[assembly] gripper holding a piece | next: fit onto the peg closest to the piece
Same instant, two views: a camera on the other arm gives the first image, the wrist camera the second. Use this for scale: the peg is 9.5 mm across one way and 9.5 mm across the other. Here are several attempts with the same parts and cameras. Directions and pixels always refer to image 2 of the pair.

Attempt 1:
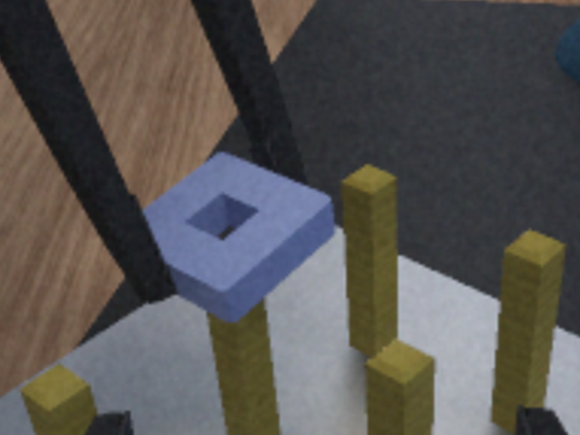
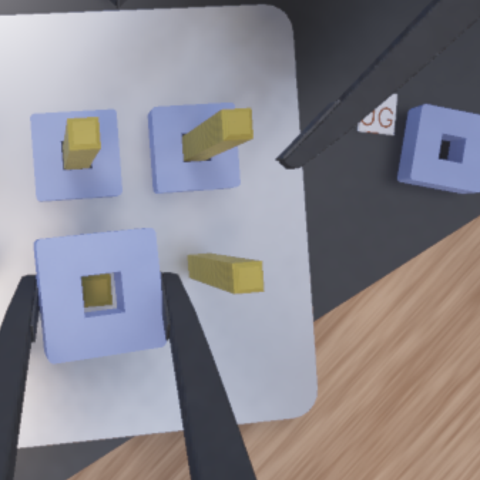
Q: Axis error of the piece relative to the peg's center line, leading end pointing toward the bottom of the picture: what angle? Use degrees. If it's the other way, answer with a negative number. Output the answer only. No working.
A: 1
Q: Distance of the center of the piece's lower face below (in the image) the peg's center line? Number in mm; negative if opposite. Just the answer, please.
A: -0.5
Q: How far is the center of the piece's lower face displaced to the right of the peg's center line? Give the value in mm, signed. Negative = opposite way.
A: -0.4

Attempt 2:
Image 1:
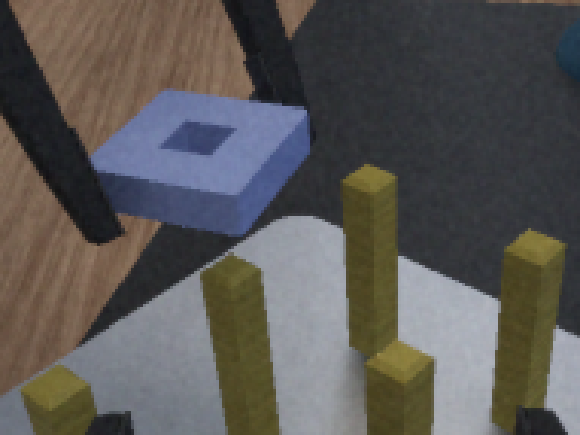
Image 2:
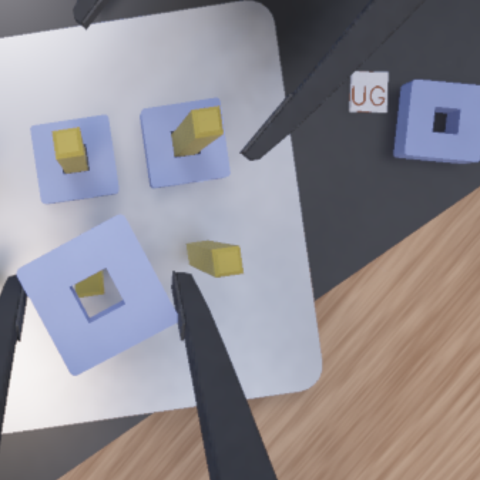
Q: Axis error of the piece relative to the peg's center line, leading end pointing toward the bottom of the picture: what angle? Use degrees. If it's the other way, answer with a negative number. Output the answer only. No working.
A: 0
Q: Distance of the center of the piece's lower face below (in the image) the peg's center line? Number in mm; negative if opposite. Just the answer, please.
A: -0.2
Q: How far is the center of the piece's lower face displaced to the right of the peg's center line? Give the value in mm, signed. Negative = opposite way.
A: 3.3

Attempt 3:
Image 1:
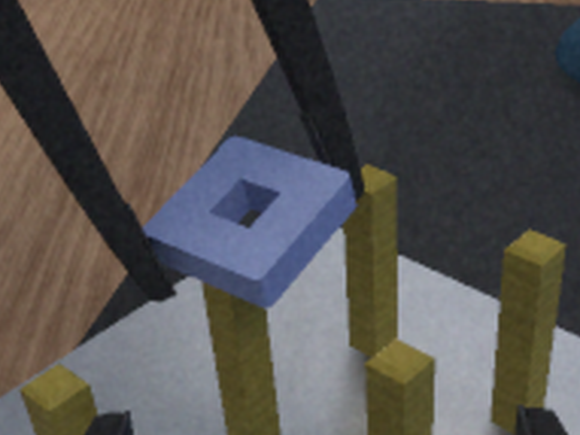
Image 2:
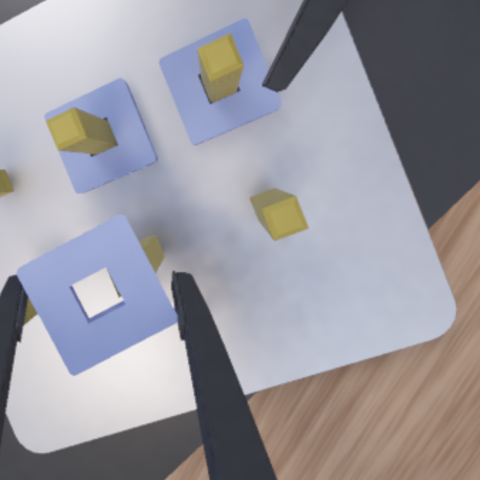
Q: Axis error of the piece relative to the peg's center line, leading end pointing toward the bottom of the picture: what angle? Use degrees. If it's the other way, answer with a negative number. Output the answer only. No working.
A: 6
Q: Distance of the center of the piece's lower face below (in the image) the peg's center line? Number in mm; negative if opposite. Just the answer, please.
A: 3.2
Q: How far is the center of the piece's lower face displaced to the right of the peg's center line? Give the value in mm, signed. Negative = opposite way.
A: -7.6

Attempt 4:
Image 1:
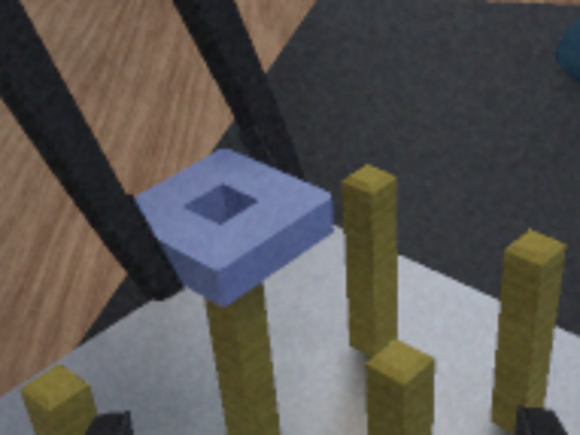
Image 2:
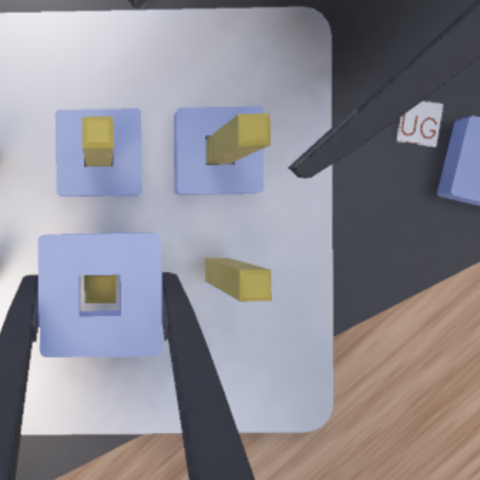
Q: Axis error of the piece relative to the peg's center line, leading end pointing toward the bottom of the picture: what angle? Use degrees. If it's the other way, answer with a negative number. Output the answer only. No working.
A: 0
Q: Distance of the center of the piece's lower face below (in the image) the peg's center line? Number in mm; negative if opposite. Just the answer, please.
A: 0.0
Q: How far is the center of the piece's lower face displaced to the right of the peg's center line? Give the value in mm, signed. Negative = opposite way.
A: 0.0

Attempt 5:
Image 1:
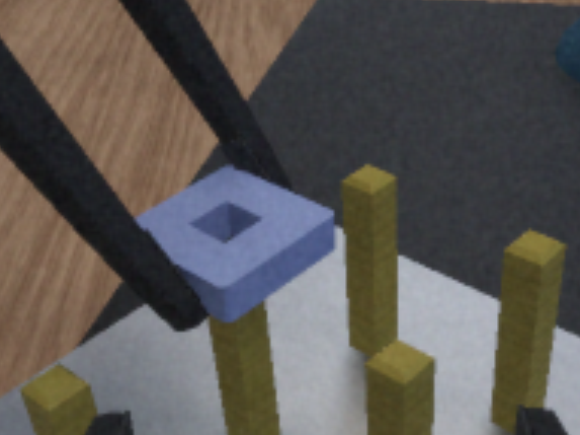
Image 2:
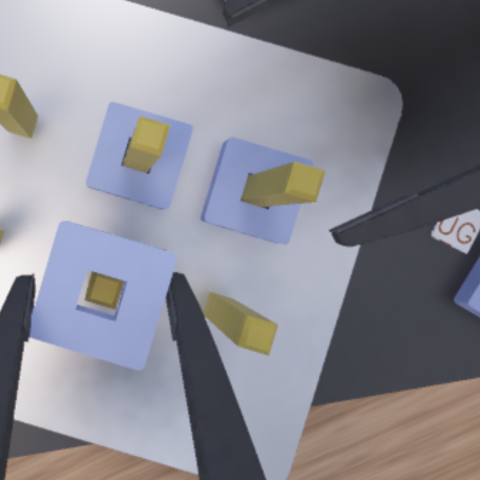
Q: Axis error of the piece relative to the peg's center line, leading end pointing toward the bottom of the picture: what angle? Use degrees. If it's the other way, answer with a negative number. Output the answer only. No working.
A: 0
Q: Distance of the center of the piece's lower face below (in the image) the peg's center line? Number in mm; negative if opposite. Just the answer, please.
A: 0.0
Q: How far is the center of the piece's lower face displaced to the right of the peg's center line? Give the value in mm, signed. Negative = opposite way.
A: -0.9
